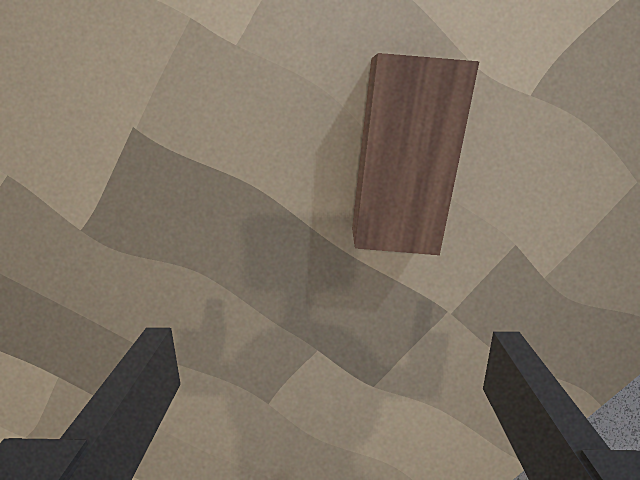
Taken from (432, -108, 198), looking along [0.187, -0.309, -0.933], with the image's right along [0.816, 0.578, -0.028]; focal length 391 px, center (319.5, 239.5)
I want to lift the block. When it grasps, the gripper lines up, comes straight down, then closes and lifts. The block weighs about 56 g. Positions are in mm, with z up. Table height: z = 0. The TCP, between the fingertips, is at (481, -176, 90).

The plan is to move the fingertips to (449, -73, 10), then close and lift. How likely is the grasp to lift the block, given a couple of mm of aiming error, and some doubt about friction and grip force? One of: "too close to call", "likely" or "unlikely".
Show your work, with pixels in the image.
Open fingertips: (289, 43) and (533, 41)
Their height above the table: 10 mm
Way in: clear.
The fingers overlap it by 18 mm from their tips.
Width at the pads: 39 mm
Once gripped, the pads press on it head-on.
Weight: about 56 g
Center of mass: (405, 157), 41 mm horizontally from the middle of where it's gripped
The pads can hold that.
Answer: likely

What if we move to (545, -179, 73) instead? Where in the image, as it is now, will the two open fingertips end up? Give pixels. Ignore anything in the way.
(326, 411) and (583, 416)

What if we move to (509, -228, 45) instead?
(211, 396) and (420, 399)

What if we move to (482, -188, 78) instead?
(176, 358) and (453, 362)

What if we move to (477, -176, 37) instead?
(211, 279) and (437, 280)

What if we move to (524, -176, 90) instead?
(282, 414) and (577, 420)

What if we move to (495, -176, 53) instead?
(235, 317) and (478, 319)

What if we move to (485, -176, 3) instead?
(242, 259) and (433, 260)
